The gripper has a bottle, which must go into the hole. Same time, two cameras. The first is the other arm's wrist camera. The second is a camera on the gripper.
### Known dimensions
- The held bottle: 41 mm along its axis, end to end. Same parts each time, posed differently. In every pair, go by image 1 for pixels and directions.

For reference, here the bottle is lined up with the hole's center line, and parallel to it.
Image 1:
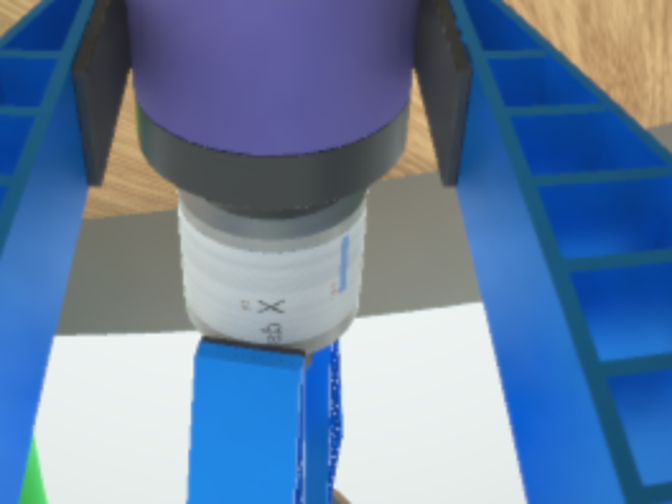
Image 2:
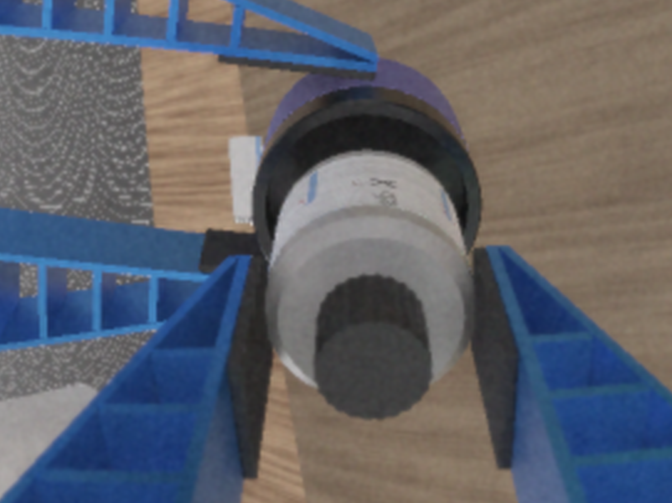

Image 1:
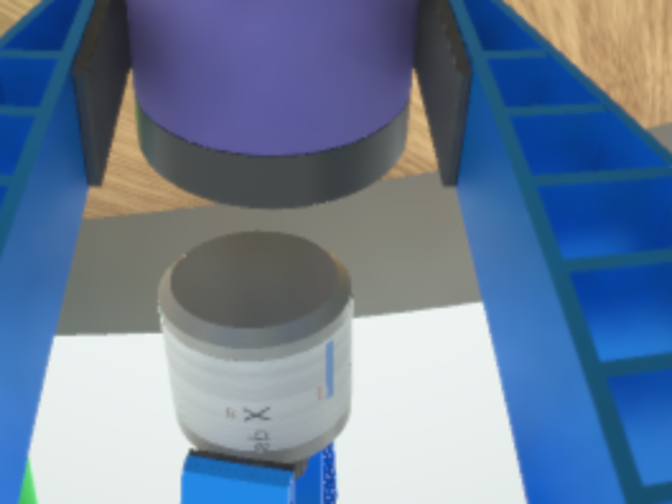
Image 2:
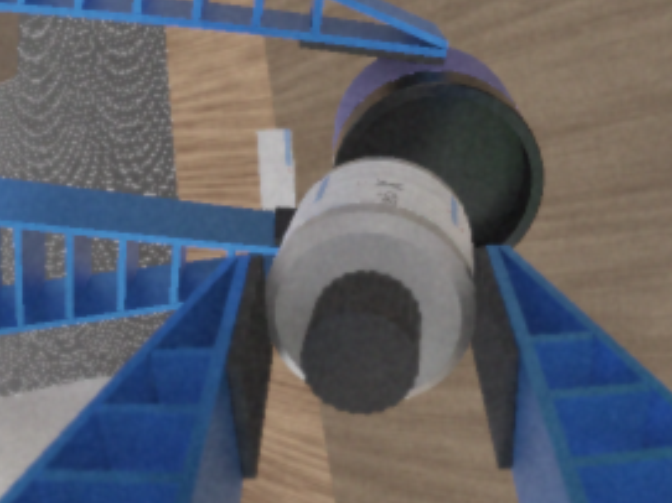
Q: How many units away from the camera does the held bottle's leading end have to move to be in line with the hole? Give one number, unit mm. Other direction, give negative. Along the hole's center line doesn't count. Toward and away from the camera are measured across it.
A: 11
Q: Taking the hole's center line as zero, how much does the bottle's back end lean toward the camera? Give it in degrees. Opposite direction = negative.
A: 6
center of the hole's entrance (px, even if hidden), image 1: (272, 128)

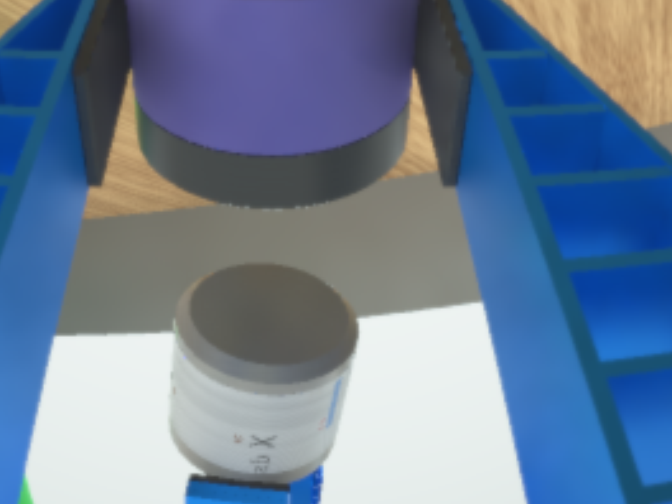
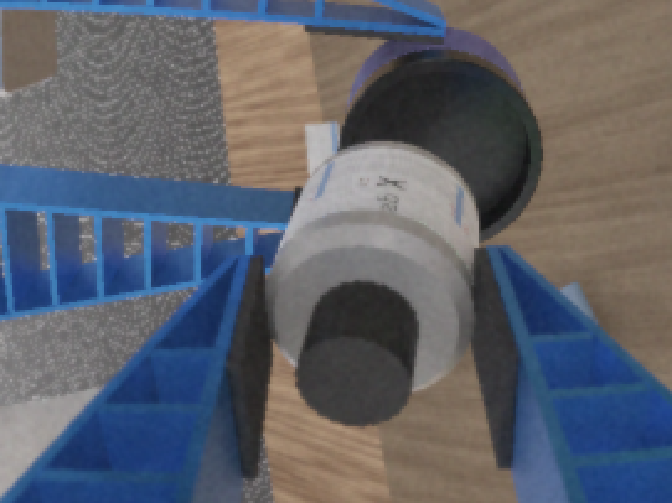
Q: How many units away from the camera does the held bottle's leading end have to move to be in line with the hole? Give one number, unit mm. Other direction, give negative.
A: 9
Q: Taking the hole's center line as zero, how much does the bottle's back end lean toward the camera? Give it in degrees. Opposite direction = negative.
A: 4
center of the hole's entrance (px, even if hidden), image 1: (272, 128)

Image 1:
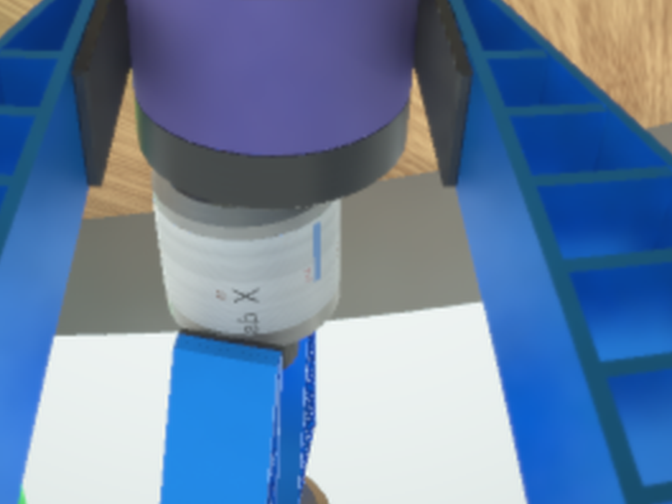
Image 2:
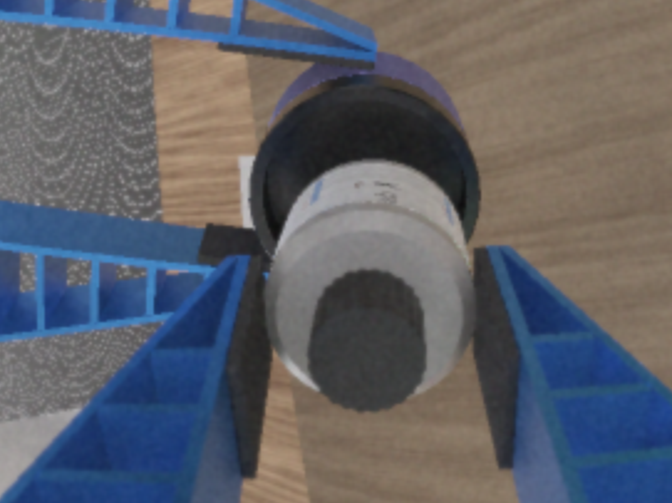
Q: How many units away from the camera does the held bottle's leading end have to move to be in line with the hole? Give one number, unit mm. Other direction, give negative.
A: -2
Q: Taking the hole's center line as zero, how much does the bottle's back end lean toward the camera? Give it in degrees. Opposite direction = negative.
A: 2
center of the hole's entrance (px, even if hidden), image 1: (272, 128)
